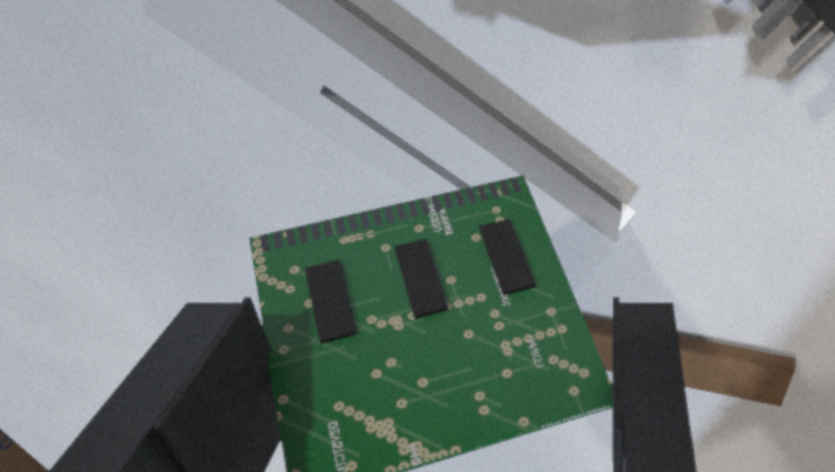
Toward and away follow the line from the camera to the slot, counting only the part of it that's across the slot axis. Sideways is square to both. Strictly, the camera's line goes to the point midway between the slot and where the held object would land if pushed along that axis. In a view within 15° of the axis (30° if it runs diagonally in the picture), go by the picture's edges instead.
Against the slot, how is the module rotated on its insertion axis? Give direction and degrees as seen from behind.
Anticlockwise 35.9°
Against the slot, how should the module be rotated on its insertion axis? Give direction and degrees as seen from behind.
Clockwise 35.9°
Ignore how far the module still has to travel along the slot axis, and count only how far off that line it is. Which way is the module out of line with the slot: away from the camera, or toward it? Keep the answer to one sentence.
It is out of line toward the camera.
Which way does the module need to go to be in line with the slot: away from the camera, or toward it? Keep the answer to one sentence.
It needs to go away from the camera.
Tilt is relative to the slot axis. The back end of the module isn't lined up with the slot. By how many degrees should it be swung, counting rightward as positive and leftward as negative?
-33.6°
